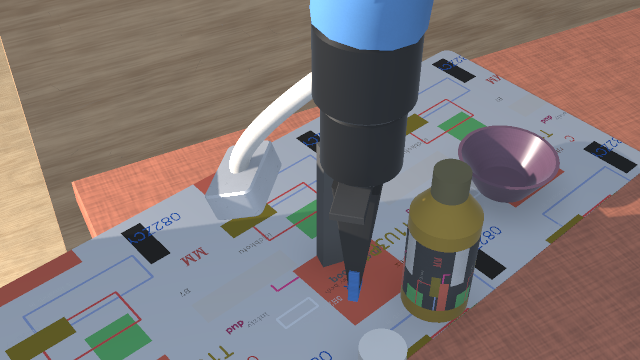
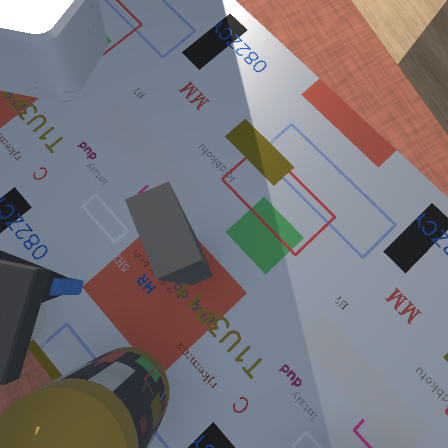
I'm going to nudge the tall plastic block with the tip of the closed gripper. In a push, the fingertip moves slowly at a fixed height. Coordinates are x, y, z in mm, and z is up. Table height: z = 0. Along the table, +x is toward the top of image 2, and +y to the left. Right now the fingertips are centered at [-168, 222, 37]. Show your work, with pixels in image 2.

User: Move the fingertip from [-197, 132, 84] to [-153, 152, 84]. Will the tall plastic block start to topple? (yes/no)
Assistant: Center of mass: [184, 251]
Path: [223, 352] to [180, 247]
The push is 84 mm up, and the edge of the base is 14 mm past the center of mass.
Tipping takes table friction over about 0.2, and most tables have more.
Answer: yes
